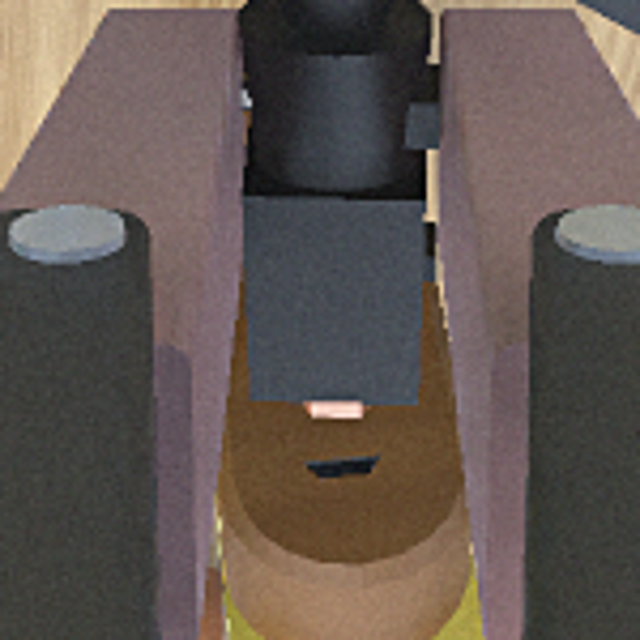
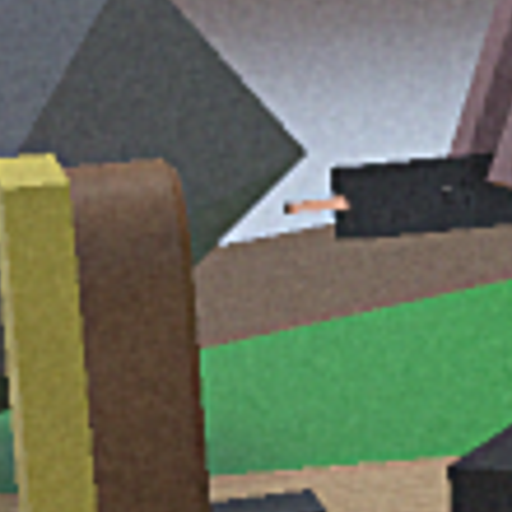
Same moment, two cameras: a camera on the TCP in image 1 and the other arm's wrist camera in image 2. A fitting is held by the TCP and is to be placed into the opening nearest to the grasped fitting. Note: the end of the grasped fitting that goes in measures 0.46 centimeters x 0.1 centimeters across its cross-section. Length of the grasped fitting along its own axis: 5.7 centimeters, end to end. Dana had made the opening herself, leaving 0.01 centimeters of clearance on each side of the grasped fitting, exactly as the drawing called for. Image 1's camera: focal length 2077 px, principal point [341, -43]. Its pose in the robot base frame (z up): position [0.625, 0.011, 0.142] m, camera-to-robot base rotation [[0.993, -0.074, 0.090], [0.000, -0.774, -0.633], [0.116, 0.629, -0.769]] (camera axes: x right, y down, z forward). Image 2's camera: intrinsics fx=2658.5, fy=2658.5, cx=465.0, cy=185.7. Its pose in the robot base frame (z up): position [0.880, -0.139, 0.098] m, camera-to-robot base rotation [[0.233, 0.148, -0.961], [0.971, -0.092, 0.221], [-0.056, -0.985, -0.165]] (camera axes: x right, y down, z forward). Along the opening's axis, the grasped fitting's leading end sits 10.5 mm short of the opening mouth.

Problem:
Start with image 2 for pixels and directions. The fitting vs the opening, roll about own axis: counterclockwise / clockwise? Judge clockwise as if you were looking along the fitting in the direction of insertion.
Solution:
clockwise
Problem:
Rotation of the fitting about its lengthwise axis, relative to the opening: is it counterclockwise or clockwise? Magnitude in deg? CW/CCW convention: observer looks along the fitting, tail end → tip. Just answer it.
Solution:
clockwise, 9°
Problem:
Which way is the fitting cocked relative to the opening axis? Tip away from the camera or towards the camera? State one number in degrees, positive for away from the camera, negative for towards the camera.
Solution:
0
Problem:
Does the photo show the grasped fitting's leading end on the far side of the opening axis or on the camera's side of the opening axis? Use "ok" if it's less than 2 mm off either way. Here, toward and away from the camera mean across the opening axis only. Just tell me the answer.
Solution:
ok
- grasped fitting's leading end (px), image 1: [336, 411]
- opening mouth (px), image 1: [343, 467]
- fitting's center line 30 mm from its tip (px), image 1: [335, 78]
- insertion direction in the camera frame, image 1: [0.00, 0.77, 0.63]
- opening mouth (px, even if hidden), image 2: [181, 254]
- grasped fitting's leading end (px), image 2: [287, 208]
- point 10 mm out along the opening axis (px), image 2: [286, 244]
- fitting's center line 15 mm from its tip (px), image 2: [442, 193]
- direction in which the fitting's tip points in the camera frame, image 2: [-0.97, 0.09, -0.22]
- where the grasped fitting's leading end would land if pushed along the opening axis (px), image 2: [177, 218]
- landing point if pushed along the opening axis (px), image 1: [336, 507]
